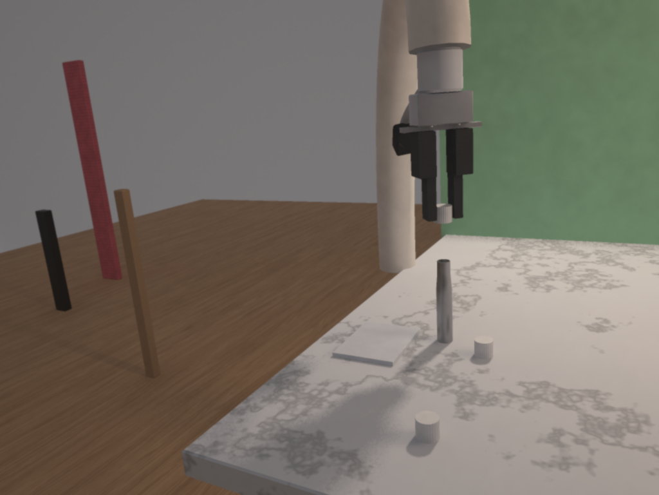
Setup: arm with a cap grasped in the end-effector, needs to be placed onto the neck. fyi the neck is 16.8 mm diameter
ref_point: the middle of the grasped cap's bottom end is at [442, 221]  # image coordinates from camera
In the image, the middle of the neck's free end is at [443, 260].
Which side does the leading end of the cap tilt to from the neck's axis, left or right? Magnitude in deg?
0 degrees
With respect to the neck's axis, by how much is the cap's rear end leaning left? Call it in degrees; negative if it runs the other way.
0
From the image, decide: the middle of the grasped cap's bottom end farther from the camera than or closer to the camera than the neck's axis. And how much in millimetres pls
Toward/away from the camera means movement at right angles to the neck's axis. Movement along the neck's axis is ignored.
Unclear from this view: somewhere between 7.0 mm closer and 12.0 mm farther. A closer look or another angle would help.
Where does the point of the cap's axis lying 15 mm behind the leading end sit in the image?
[442, 209]
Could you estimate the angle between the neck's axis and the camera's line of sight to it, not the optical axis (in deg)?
73
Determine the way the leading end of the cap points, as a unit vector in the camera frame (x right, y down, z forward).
[0.07, 0.96, 0.25]
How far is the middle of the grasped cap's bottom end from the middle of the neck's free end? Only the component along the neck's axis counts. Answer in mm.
50.8 mm
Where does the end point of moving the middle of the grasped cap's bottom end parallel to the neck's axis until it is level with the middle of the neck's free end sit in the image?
[443, 260]
